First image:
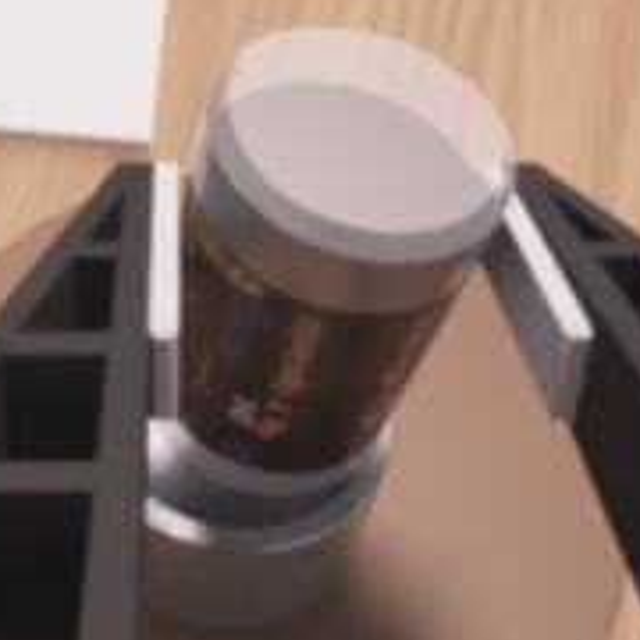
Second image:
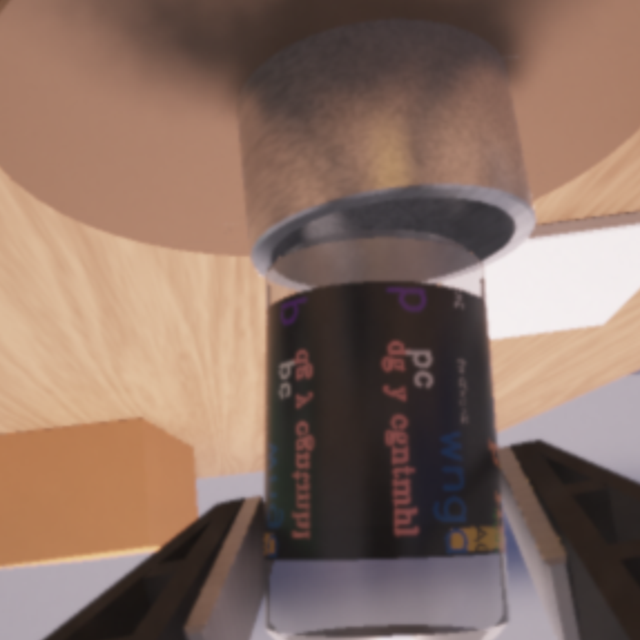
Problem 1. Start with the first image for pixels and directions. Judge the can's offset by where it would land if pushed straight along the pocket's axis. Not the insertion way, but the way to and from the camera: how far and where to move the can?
1.6 mm closer to the camera

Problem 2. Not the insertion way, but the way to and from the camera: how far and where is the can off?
1.6 mm too far from the camera

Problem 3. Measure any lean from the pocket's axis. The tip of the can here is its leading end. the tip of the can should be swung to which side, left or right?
right

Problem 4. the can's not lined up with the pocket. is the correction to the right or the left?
to the left

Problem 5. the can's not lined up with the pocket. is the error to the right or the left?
to the right
